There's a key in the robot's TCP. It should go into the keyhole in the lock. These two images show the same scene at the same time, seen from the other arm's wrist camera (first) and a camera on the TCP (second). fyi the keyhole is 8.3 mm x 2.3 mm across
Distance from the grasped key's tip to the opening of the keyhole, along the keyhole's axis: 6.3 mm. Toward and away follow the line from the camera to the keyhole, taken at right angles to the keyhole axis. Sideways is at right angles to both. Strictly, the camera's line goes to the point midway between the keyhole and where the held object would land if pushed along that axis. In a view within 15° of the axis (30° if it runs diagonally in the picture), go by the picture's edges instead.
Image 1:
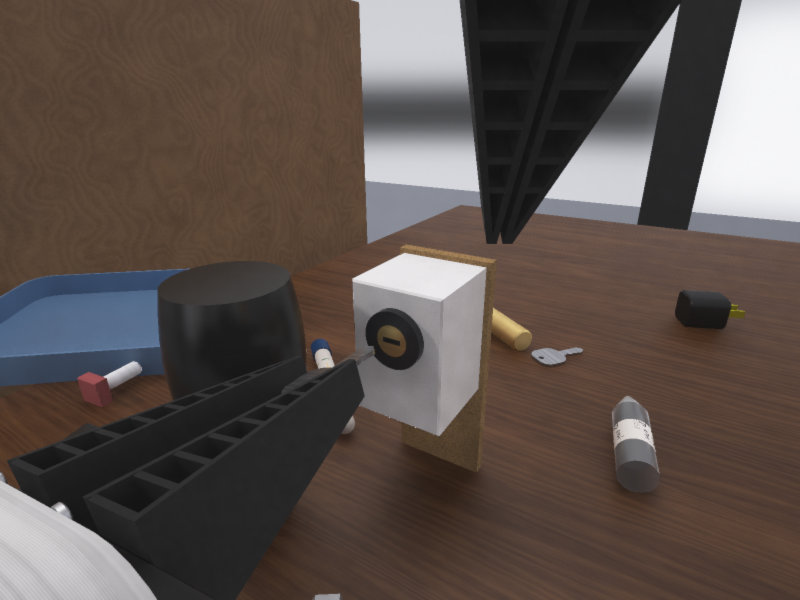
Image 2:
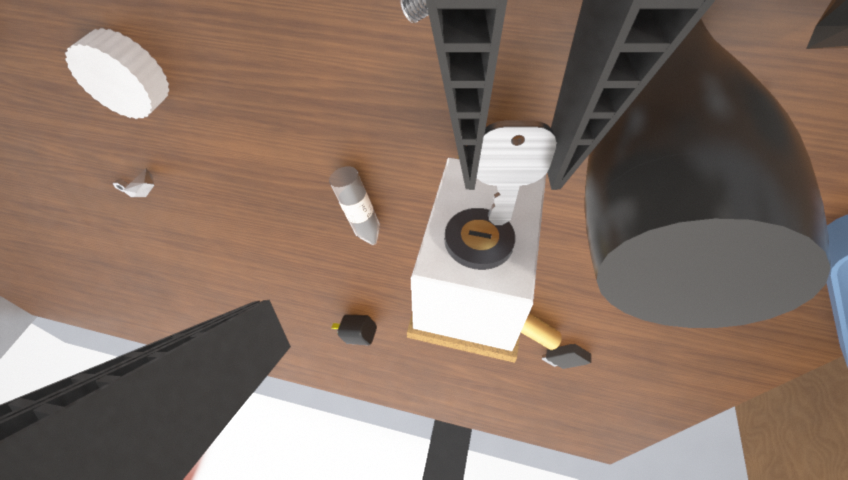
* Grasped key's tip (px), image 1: (371, 348)
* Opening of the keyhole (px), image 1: (391, 341)
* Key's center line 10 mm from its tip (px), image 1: (356, 358)
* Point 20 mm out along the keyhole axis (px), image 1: (362, 363)
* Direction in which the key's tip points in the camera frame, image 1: [0.53, -0.34, 0.78]
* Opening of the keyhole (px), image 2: (480, 234)
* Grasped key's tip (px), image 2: (497, 223)
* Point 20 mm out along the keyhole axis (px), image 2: (486, 197)
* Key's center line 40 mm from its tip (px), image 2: (518, 133)
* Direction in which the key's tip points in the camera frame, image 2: [0.00, 0.59, 0.80]
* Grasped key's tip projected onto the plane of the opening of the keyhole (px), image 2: (495, 233)
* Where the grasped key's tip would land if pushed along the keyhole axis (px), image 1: (380, 341)
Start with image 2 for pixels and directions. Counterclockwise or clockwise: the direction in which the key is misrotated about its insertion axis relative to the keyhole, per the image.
counterclockwise
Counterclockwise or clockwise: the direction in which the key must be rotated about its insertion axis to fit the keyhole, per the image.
clockwise
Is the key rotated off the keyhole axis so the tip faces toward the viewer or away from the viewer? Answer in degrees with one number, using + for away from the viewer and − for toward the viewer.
0
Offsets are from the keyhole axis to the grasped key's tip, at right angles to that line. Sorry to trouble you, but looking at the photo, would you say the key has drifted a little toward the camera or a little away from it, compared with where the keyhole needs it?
away
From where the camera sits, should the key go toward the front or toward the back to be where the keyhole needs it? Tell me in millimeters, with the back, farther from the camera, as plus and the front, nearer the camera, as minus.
-1.7 mm
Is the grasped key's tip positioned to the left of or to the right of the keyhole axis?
Right
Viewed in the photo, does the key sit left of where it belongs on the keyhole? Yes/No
No
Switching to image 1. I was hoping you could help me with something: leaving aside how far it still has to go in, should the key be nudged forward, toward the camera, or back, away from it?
forward
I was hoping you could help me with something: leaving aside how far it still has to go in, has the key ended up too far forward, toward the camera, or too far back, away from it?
back
